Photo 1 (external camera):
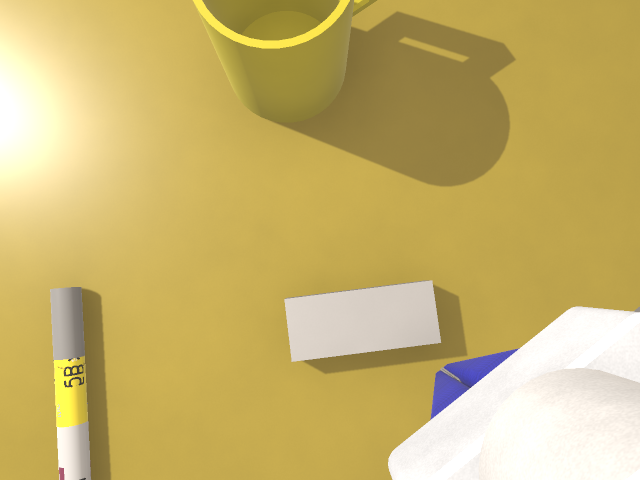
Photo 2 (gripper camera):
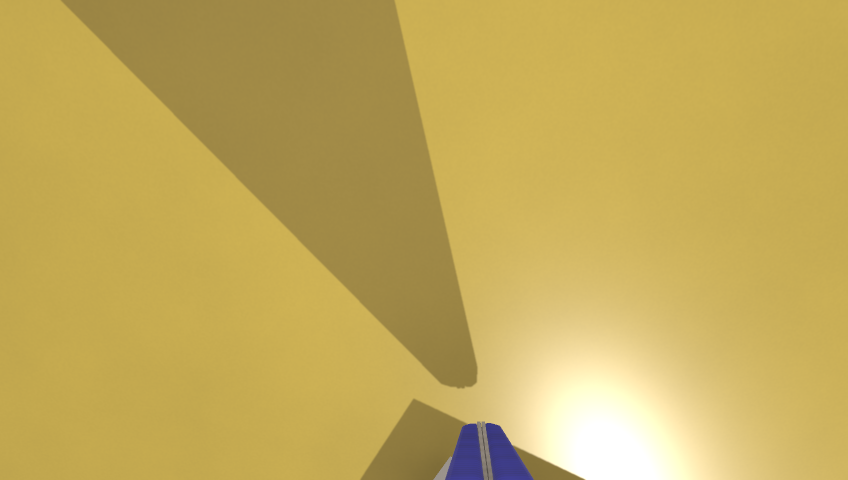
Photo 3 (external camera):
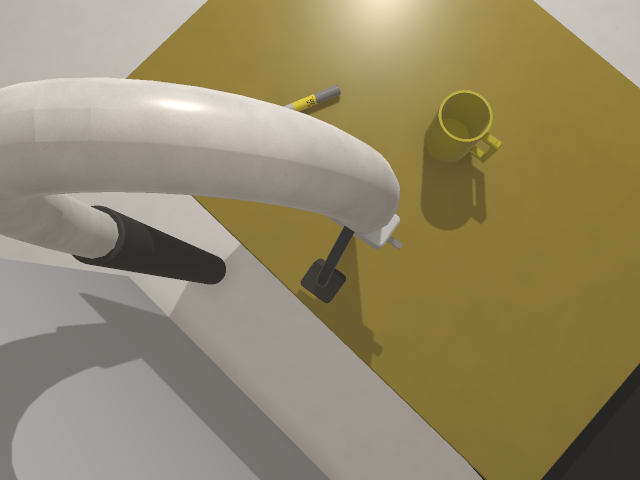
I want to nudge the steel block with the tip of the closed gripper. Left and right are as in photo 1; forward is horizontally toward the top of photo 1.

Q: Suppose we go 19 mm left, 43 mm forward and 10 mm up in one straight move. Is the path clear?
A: No.
